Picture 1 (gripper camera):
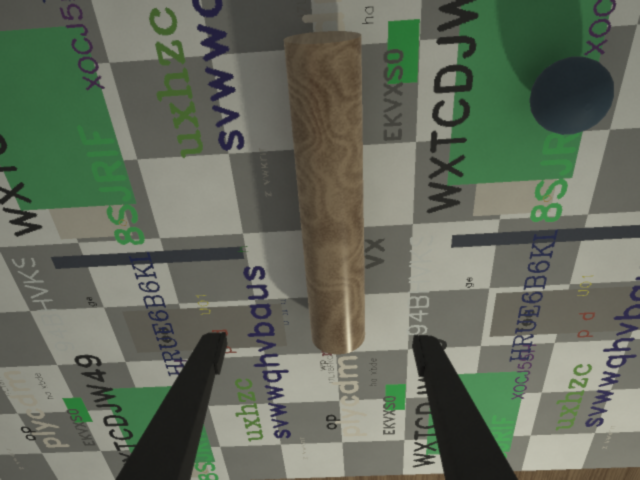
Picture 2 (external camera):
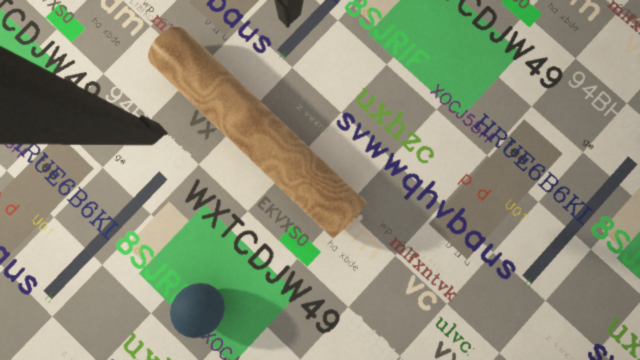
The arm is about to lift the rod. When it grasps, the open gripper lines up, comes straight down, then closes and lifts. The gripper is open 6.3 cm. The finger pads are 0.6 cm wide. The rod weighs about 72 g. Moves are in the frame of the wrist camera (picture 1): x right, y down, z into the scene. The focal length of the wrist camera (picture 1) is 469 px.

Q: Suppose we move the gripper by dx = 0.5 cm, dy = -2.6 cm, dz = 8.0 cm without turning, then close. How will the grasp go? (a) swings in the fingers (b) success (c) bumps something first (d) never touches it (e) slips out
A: b

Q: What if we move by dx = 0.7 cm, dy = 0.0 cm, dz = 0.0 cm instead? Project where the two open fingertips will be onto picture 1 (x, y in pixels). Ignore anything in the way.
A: (248, 336) and (433, 339)

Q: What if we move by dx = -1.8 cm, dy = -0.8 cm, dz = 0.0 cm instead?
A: (174, 314) and (359, 317)
